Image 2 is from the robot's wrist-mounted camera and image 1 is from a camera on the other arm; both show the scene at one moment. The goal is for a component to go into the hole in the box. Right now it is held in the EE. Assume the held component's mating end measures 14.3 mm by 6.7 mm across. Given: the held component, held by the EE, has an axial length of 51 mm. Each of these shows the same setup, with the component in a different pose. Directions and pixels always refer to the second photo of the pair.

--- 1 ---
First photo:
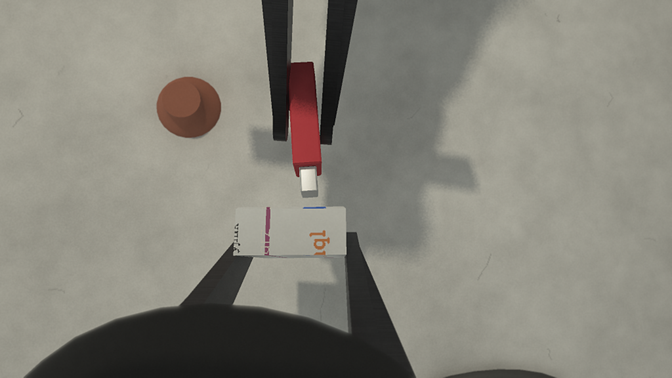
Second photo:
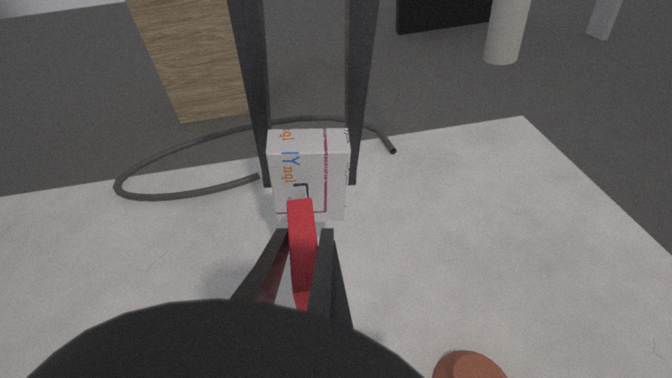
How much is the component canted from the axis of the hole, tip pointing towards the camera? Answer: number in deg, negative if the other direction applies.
-1
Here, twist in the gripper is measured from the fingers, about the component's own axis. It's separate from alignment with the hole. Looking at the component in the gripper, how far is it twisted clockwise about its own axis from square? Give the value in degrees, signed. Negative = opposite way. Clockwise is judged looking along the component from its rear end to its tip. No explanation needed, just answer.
0

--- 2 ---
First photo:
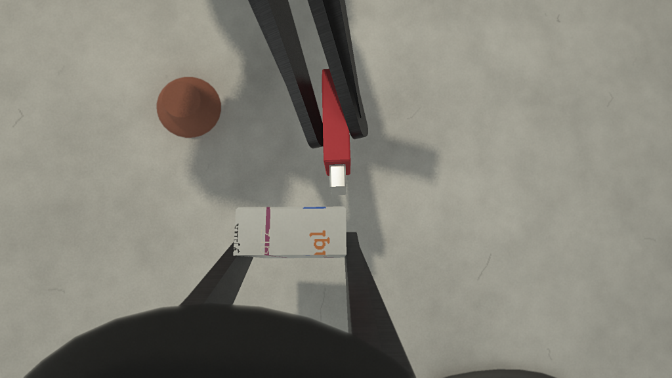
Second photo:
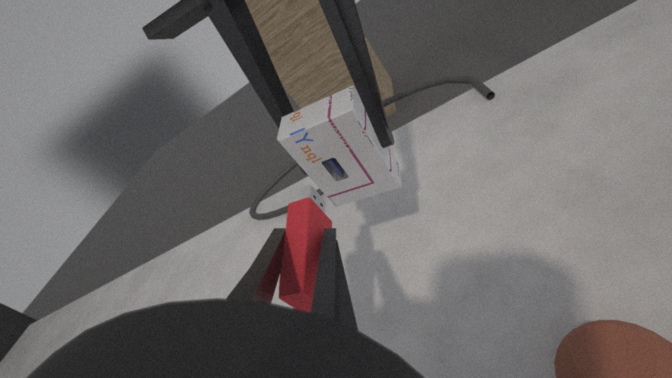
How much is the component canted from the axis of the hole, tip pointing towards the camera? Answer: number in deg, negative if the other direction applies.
1
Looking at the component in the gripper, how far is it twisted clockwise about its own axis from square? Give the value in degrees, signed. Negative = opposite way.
-26

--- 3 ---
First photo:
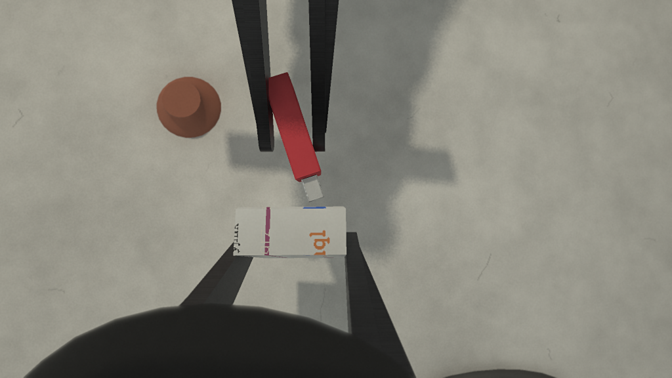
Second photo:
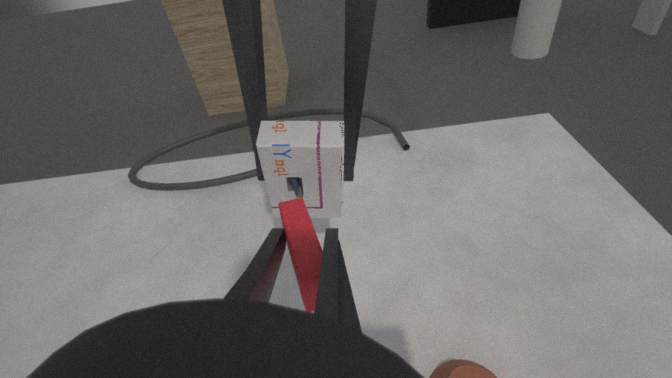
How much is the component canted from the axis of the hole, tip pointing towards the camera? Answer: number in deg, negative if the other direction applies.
-15
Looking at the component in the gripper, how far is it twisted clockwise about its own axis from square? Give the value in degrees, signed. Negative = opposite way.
-2
